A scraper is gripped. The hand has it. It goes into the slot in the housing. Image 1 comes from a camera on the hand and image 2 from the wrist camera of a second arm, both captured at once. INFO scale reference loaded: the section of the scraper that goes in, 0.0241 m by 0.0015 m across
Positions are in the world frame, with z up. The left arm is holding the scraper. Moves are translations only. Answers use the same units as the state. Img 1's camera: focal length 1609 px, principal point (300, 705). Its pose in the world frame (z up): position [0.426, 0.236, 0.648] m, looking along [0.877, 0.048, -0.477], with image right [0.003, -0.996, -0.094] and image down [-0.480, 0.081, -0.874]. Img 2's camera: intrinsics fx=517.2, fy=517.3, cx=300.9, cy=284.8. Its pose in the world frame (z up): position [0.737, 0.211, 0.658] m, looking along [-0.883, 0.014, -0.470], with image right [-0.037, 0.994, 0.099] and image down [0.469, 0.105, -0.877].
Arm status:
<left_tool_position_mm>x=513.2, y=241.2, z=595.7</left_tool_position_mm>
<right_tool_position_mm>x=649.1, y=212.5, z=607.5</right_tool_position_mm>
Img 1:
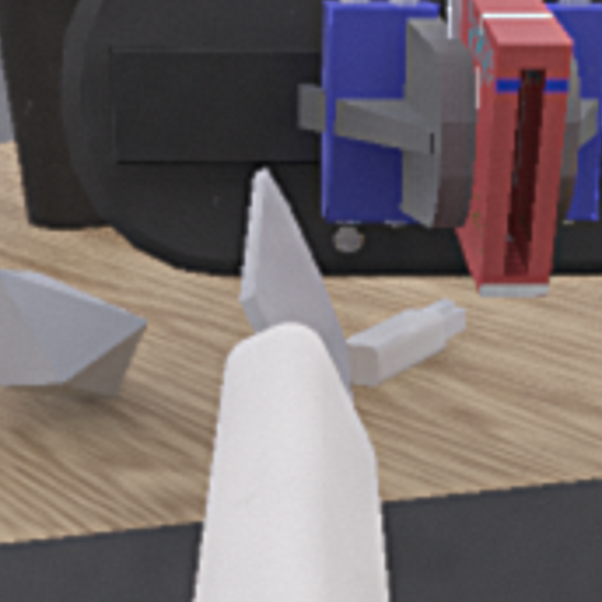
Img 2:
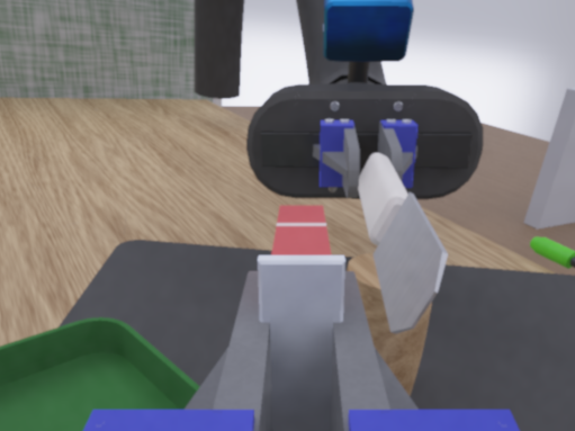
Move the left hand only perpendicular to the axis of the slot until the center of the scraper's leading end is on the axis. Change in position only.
x=0.1, y=-28.6, z=5.7
